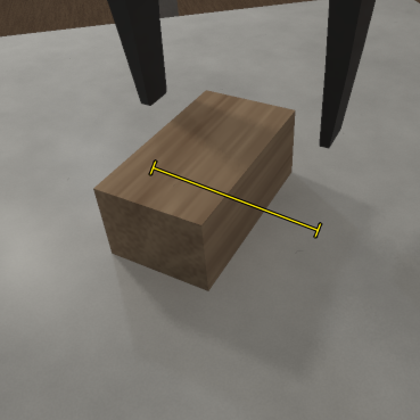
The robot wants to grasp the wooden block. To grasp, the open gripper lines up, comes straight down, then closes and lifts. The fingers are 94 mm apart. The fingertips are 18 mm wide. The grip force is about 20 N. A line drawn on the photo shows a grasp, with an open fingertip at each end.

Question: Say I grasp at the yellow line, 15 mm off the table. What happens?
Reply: It's held firmly, and lifts cleanly.
